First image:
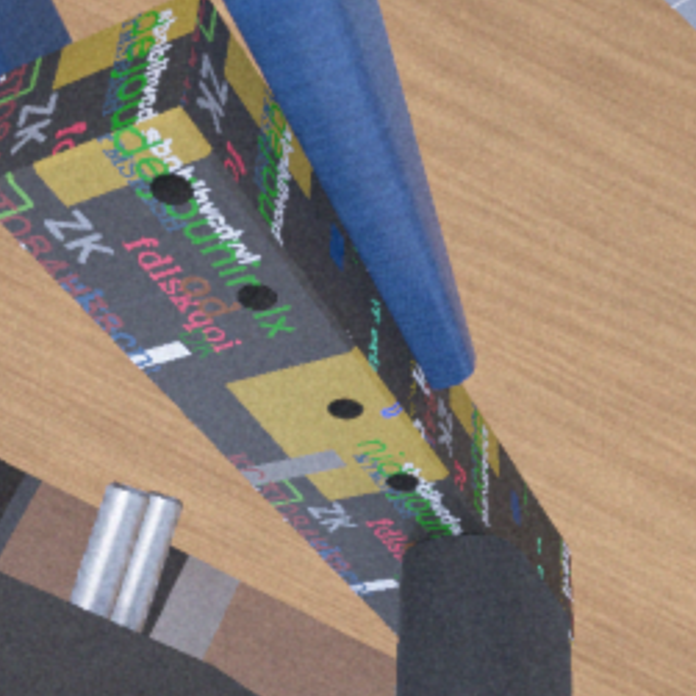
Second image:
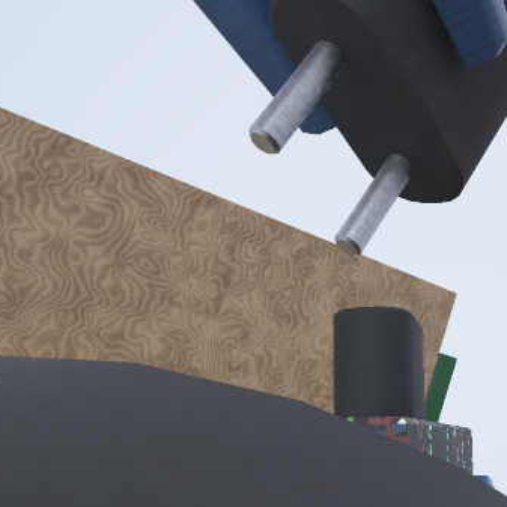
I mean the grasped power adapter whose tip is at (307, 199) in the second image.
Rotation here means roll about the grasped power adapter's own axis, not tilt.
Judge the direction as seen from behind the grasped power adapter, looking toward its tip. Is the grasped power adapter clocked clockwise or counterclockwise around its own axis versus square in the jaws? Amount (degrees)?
counterclockwise, 4.5°
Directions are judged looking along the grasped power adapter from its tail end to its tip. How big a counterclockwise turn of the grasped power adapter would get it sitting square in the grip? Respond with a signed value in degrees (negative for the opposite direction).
-4.5
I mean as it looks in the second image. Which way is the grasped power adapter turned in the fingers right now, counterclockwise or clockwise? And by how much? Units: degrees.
clockwise, 4.5°
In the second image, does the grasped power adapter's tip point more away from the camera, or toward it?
toward
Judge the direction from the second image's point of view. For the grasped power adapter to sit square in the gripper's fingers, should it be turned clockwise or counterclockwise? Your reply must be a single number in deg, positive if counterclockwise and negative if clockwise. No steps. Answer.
4.5
